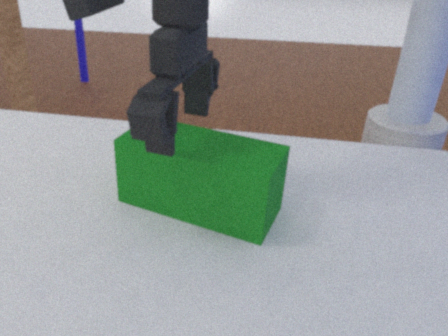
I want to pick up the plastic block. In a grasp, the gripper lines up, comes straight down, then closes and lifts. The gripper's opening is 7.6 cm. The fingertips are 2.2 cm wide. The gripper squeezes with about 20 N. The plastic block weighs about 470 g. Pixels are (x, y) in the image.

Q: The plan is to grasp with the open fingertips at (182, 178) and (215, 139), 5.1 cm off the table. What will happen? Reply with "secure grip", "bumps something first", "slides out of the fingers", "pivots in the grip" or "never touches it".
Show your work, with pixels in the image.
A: Way in: clear.
The fingers overlap it by 1.3 cm from their tips.
Width at the pads: 6.0 cm
Once gripped, the pads press on it head-on.
Weight: about 470 g
Center of mass: (199, 175), 0.1 cm horizontally from the middle of where it's gripped
The pads can hold that.
Answer: secure grip
